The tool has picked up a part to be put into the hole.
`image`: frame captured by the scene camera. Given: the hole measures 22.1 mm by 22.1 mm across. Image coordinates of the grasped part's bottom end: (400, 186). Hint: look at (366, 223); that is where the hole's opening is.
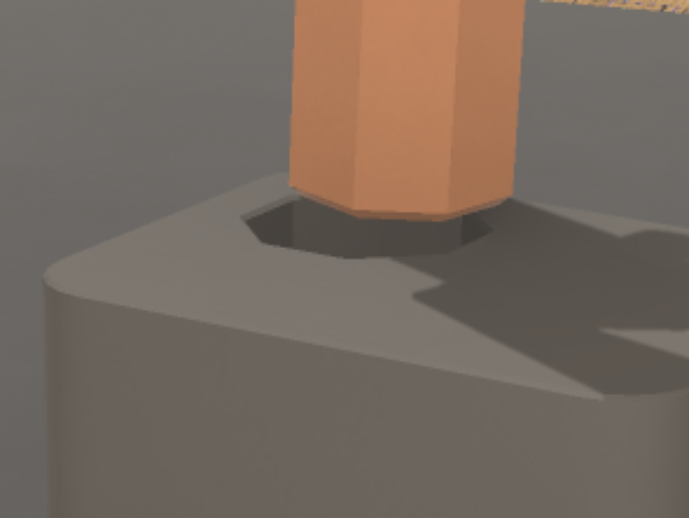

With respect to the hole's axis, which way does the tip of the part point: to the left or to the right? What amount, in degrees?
left, 1°
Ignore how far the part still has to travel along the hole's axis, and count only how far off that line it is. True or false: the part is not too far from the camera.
False
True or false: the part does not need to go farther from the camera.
True
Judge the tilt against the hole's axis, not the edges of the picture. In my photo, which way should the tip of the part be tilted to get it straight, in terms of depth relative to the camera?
Toward the camera
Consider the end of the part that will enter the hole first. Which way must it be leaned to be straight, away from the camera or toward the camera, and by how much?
Toward the camera, 4°
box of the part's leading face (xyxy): [301, 154, 498, 220]
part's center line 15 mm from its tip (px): (407, 38)
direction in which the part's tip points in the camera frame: [-0.04, 0.90, 0.43]
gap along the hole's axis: 2.1 mm
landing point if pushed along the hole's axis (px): (399, 207)
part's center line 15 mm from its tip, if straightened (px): (403, 35)
